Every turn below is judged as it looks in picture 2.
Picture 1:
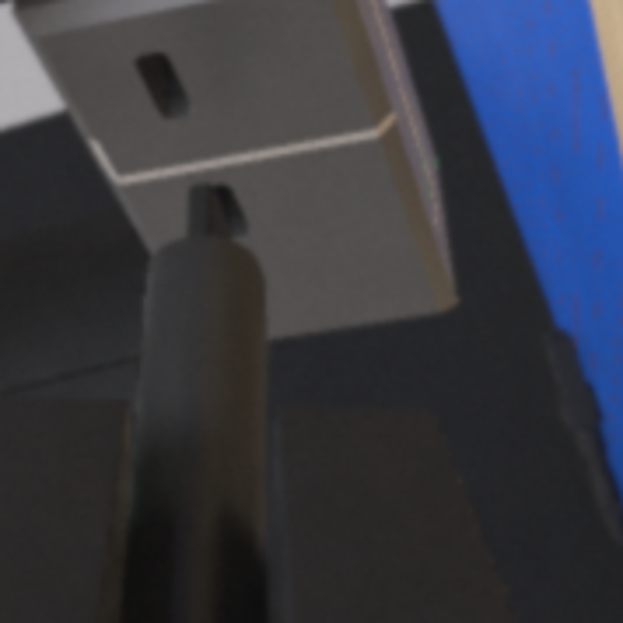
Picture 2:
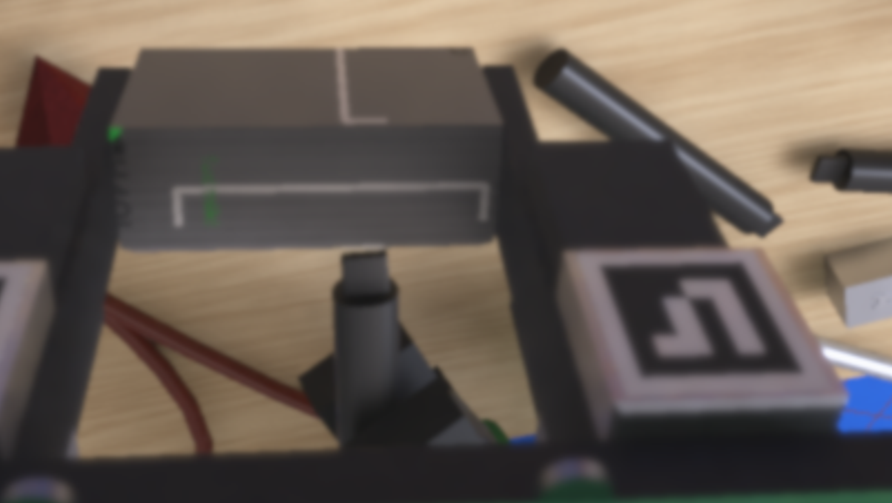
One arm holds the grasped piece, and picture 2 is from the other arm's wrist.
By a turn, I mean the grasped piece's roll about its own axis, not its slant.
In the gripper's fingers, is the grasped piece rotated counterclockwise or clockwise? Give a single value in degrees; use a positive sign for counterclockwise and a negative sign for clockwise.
-16

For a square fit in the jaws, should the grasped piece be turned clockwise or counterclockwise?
counterclockwise

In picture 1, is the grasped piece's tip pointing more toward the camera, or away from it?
away
